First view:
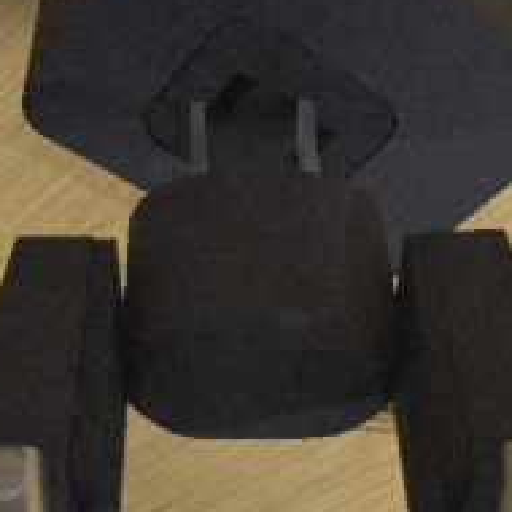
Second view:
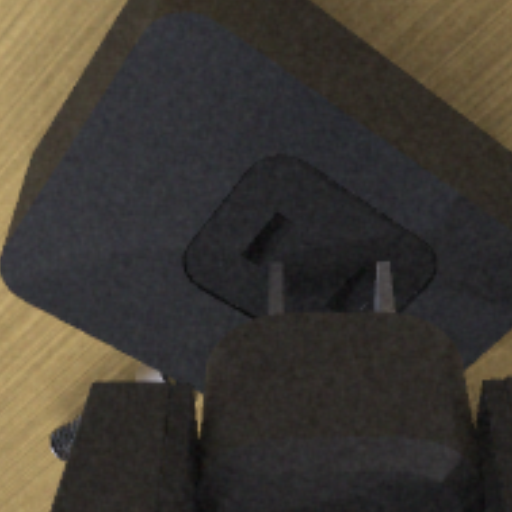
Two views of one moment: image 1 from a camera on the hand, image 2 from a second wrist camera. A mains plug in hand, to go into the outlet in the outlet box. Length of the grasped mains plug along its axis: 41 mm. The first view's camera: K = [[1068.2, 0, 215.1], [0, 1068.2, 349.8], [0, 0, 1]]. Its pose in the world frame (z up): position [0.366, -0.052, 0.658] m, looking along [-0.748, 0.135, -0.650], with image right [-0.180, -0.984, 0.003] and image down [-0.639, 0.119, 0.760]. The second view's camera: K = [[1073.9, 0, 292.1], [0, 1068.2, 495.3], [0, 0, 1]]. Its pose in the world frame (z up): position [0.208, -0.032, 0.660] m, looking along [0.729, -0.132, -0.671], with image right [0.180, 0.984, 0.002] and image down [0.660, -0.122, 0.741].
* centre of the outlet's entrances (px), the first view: (270, 124)
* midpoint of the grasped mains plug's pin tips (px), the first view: (251, 119)
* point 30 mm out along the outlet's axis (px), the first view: (280, 303)
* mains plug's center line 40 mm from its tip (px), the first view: (262, 388)
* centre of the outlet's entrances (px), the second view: (310, 265)
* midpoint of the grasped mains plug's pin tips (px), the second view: (329, 282)
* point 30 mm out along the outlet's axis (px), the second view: (313, 439)
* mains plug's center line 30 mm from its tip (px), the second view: (336, 449)
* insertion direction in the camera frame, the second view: [0.00, -0.74, 0.67]
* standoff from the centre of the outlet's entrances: 1.2 mm
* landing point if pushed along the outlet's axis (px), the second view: (329, 276)
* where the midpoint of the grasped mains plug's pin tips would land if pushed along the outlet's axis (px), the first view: (251, 113)
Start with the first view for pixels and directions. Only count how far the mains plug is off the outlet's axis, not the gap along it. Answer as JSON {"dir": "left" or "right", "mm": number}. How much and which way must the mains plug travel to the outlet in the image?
{"dir": "right", "mm": 2.2}
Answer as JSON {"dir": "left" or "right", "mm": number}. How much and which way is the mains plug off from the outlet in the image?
{"dir": "left", "mm": 2.2}
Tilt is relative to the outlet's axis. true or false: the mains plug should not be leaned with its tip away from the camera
false
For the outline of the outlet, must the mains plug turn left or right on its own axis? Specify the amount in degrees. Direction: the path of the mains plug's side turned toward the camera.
right, 37.5 degrees
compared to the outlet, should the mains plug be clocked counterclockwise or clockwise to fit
clockwise
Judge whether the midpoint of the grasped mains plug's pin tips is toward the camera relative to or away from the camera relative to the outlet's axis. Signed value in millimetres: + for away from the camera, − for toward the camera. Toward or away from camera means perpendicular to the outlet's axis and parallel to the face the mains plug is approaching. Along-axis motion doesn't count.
-1.7
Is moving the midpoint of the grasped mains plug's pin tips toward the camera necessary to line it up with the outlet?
no
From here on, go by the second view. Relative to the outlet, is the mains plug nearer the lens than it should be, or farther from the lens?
Farther
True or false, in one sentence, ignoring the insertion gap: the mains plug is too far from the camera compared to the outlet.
True, it is too far from the camera.
